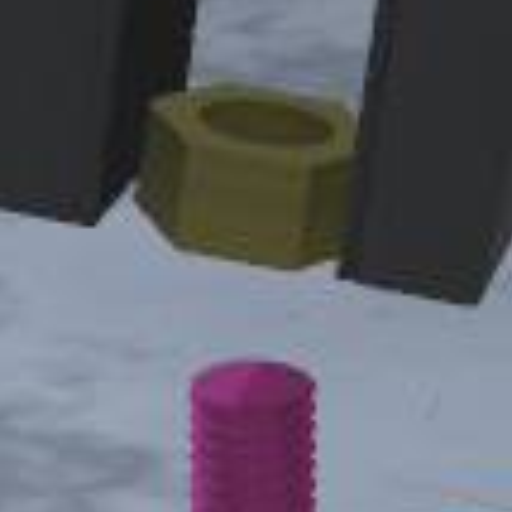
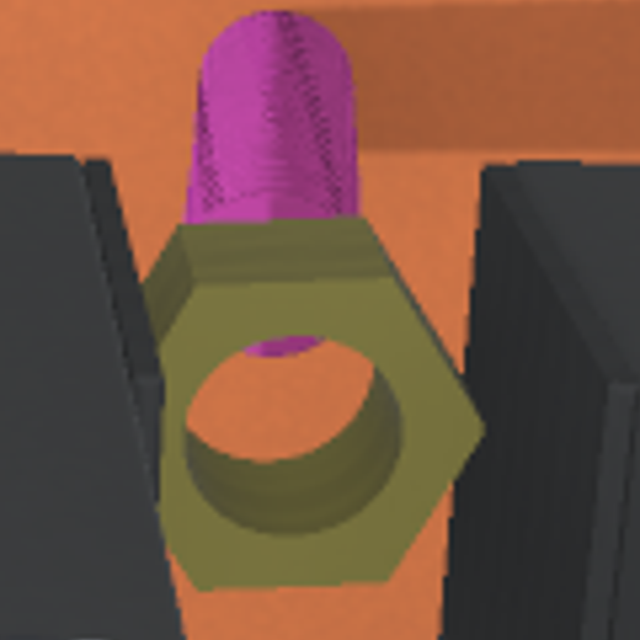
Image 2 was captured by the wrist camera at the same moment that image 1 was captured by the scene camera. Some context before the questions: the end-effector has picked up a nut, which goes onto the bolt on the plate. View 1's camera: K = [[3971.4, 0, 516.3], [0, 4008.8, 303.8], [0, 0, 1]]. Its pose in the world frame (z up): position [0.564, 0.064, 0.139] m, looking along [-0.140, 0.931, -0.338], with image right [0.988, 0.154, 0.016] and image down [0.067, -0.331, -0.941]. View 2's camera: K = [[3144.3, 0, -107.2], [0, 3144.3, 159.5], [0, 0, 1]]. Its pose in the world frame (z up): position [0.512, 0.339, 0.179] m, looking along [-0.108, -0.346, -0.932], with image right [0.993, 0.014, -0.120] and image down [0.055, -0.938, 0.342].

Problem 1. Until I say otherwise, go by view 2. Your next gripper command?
Swing the nut's tail end 8.1° left, pivoting on its leading end. Then push it straight on.
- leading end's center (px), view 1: (251, 228)
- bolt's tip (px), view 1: (252, 381)
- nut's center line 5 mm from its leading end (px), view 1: (262, 150)
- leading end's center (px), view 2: (269, 365)
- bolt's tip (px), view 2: (271, 277)
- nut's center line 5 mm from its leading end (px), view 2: (286, 417)
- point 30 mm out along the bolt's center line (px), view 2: (264, 607)
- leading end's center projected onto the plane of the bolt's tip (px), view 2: (271, 274)
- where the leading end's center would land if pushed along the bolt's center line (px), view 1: (252, 380)
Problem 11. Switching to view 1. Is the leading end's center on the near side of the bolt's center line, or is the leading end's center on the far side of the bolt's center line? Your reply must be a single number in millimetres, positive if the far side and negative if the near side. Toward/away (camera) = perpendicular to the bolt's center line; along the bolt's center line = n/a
0.1
